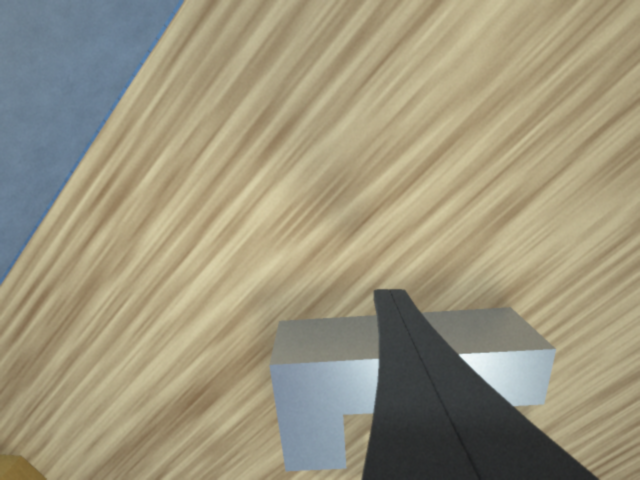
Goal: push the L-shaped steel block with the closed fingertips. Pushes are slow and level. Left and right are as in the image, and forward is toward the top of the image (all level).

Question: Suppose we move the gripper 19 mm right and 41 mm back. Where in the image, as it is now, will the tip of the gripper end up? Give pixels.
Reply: (427, 379)

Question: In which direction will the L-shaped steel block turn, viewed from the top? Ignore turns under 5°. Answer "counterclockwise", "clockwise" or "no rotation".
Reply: clockwise

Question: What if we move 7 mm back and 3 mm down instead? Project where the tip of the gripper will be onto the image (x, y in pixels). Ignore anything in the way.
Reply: (385, 304)

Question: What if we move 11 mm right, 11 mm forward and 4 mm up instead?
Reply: (423, 270)

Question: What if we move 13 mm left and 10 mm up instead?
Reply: (356, 306)
